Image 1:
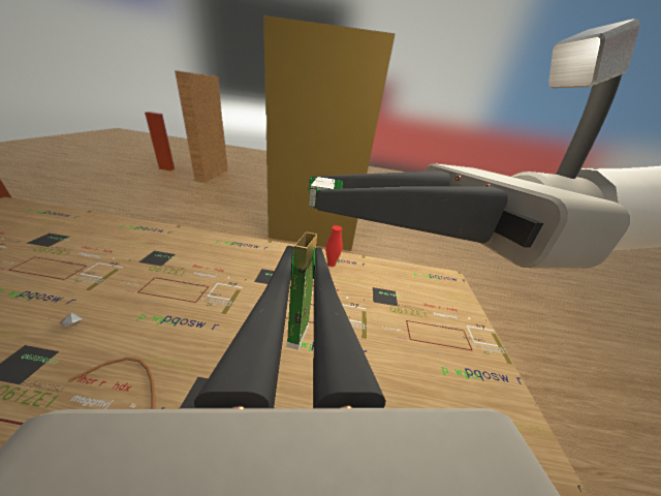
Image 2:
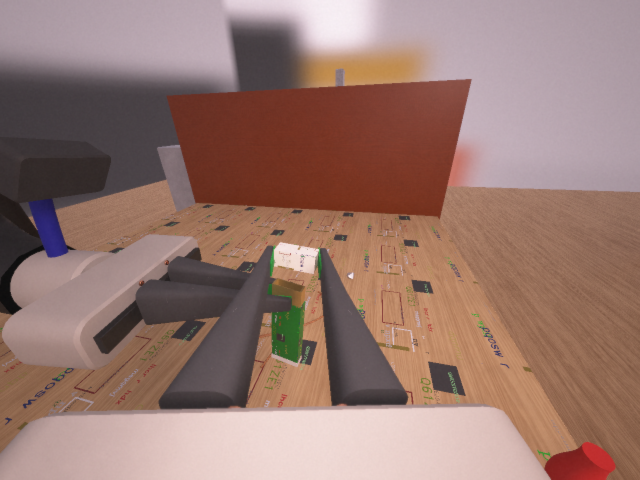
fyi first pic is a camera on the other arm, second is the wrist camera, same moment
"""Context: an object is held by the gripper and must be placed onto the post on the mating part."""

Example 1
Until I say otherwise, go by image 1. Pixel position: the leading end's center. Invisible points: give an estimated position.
[321, 203]
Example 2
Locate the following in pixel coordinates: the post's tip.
[306, 239]
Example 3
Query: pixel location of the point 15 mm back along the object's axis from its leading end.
[323, 183]
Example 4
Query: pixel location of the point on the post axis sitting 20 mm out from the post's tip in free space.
[308, 214]
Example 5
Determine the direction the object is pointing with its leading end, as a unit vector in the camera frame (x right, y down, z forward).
[-0.12, 0.89, 0.45]
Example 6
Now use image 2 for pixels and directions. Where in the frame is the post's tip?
[288, 284]
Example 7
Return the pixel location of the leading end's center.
[296, 266]
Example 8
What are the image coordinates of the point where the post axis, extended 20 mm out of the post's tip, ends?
[289, 266]
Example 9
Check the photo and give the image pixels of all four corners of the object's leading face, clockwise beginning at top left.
[280, 258], [317, 265], [313, 274], [274, 266]
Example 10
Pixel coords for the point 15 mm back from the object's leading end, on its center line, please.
[297, 250]
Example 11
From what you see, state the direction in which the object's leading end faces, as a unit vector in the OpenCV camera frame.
[-0.09, 0.88, 0.47]
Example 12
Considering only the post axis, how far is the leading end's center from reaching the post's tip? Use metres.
0.0277 m
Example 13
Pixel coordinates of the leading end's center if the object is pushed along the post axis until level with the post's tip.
[295, 292]
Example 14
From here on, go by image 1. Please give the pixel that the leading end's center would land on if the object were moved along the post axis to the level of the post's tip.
[317, 236]
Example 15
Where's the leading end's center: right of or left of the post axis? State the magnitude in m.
right, 0.0088 m
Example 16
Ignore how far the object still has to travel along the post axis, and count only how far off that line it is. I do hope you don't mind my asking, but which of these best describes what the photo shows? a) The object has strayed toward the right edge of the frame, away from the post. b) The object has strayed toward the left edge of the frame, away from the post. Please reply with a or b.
a
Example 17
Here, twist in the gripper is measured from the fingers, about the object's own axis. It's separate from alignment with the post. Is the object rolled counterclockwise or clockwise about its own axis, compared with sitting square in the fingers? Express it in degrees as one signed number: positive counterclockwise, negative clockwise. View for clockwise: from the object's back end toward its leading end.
-16
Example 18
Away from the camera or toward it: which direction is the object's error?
Away from the camera.
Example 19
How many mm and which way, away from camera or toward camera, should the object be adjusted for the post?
7.4 mm toward the camera.
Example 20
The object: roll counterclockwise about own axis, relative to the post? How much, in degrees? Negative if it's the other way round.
7
